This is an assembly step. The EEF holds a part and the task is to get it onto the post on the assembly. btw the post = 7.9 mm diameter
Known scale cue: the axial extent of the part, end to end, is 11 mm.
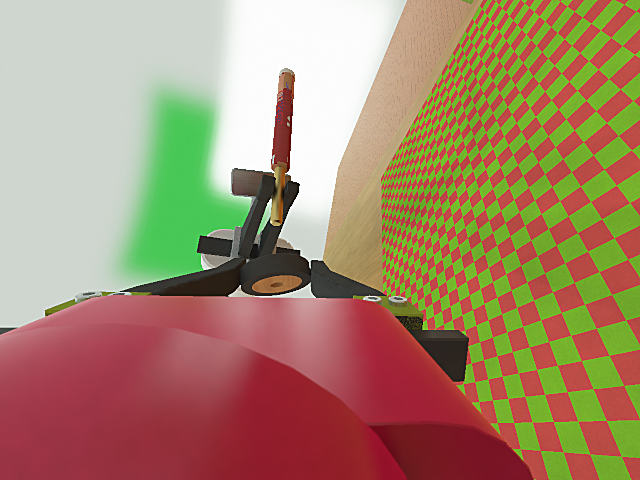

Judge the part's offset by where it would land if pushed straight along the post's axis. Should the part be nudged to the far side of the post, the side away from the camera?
Yes
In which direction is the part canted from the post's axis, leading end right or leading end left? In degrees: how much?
Left, 10°
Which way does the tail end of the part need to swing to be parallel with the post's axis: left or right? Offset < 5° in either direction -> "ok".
Left
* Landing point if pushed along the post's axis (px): (278, 221)
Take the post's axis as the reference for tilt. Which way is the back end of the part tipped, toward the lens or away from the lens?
Toward the lens
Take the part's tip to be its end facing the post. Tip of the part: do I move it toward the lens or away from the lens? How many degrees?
Toward the lens, 5°
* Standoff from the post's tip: 31 mm
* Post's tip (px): (276, 224)
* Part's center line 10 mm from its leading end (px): (277, 283)
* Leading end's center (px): (275, 267)
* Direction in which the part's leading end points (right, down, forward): [-0.19, -0.88, 0.43]
